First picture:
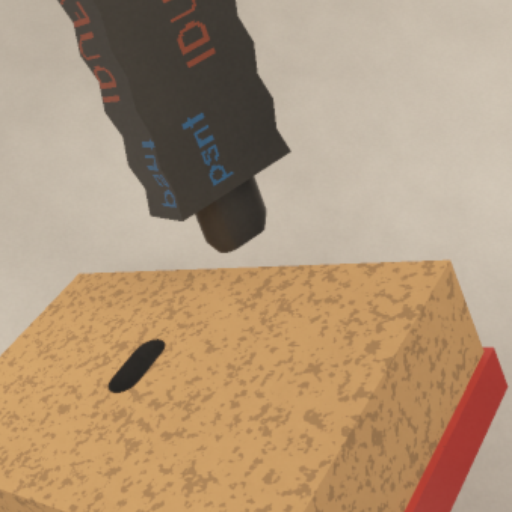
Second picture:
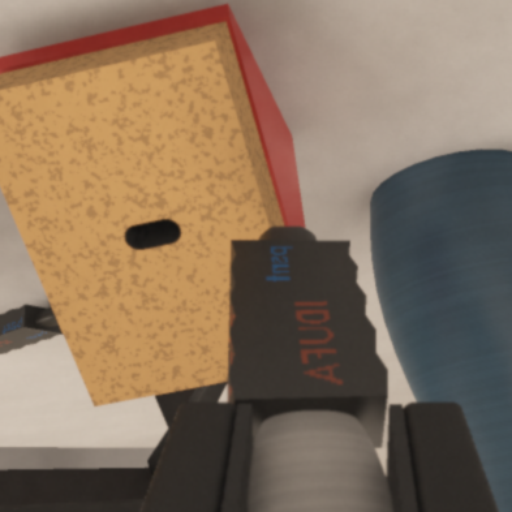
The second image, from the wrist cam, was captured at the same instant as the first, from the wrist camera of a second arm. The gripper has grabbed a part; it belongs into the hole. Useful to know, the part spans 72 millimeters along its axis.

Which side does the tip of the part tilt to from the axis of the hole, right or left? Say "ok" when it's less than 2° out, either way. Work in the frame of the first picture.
Left
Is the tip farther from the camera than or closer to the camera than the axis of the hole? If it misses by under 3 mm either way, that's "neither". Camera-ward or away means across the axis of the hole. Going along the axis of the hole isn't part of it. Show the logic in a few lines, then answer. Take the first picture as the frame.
The first picture: tip at (241, 239), hole at (136, 365)
The second picture: tip at (286, 235), hole at (152, 234)
Let g be the gap along the axis, d the offset away from the first picture's camera, and s the offset to the right in the first picture
s ≈ 23.1 mm
In the first picture it looks 7.9 mm out along the axis: 0.86 g + 0.5 d - 0.06 s = 7.9
In the second picture it looks -9.1 mm out along the axis: 0.54 g - 0.84 d + 0.02 s = -9.1
Solving: g = 3.0 mm, d = 13.3 mm
Final answer: Farther
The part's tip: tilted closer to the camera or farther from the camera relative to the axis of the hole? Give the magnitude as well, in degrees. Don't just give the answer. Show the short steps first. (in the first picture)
If it were straight, the part would be seen about 64° from end-on
It's seen about 68° from end-on
Its tail end leans 68 - 64 = 4° farther from the camera, so its tip points closer to the camera
Final answer: Closer, 4°
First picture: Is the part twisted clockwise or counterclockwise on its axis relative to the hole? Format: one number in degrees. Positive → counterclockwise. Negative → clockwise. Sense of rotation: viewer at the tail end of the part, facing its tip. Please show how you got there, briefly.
Across its tip, its midline runs from (221, 252) to (261, 225)
Matched to the hole, that would run from (226, 253) to (255, 225)
So it's rolled about 17° clockwise
Final answer: -17
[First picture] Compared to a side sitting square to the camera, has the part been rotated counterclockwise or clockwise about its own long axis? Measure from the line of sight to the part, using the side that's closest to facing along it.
Counterclockwise
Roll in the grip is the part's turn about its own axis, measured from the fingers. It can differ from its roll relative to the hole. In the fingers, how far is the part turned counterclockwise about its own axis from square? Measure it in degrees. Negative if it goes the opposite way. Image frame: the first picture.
-4
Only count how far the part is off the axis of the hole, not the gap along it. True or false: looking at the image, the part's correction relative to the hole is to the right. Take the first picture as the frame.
False
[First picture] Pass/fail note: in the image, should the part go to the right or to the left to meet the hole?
To the left
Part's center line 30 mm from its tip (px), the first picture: (170, 56)
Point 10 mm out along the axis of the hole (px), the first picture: (103, 313)
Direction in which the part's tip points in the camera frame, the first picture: [0.41, 0.83, 0.39]
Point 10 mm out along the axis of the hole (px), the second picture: (140, 262)
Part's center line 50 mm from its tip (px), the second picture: (311, 434)
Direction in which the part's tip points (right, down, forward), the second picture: [-0.11, -0.33, 0.94]
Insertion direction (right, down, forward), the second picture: [0.00, -0.33, 0.94]
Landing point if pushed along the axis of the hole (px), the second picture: (287, 227)
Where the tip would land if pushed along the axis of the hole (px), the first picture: (249, 254)
